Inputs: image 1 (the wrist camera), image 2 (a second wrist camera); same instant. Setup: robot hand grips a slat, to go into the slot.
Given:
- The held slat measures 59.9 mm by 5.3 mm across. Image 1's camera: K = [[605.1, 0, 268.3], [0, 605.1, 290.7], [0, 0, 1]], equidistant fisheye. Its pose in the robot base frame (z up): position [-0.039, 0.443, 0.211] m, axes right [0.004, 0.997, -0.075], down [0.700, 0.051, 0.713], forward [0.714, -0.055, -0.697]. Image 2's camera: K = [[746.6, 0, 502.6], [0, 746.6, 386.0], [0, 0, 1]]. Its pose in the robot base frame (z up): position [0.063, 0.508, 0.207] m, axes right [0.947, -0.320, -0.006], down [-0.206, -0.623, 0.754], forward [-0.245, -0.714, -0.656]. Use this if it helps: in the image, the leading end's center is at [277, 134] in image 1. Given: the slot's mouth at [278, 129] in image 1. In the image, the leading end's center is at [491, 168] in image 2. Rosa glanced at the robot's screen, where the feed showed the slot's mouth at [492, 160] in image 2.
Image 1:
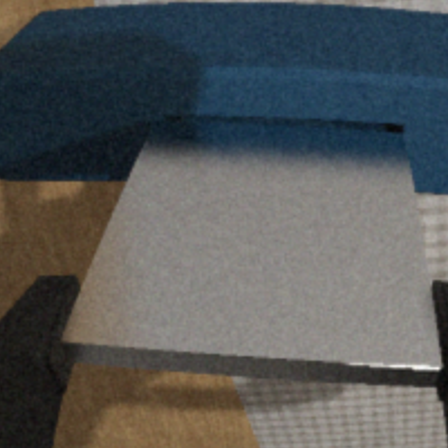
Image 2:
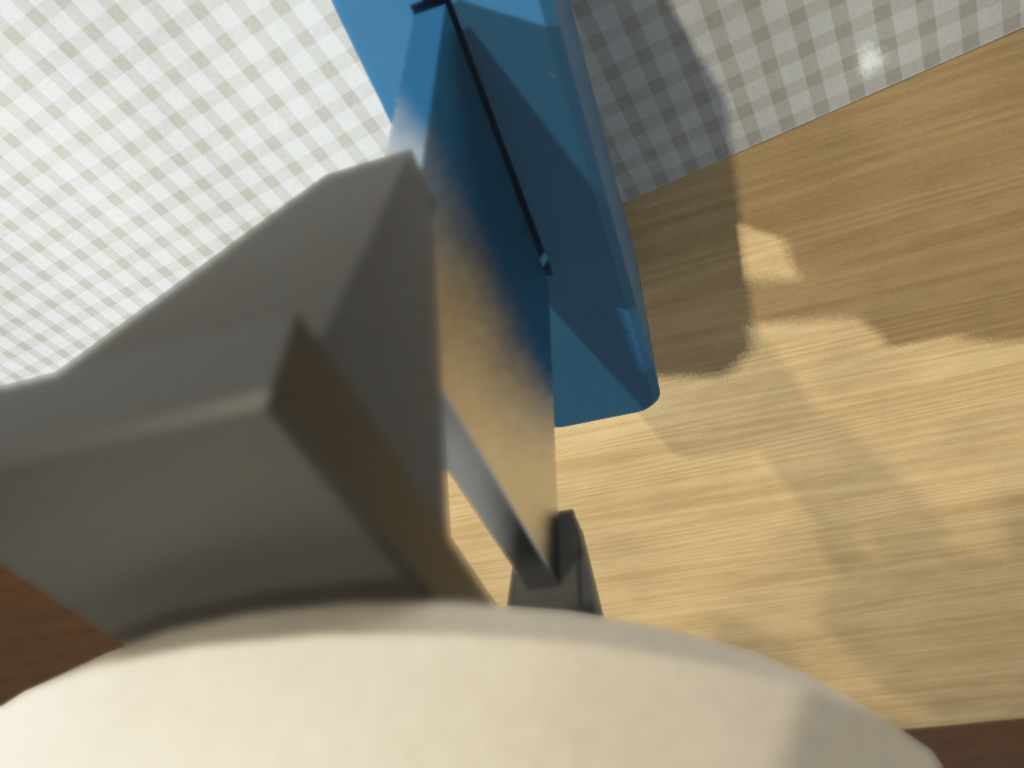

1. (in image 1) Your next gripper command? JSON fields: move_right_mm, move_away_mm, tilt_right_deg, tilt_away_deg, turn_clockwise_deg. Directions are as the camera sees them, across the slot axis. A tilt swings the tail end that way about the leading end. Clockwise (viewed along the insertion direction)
{"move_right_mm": -0.1, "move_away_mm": 0.1, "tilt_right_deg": 0, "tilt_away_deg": 0, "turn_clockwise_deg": 0}
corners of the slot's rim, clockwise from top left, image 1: [154, 115], [404, 124], [401, 147], [156, 137]
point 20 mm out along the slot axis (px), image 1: [272, 175]
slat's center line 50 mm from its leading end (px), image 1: [258, 279]
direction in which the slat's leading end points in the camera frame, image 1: [0.08, -0.71, 0.70]
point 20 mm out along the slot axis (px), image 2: [490, 225]
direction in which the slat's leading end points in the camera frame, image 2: [0.01, -0.76, 0.65]
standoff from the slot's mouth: 2.8 mm
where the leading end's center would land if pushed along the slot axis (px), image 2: [491, 159]
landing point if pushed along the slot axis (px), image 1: [278, 128]
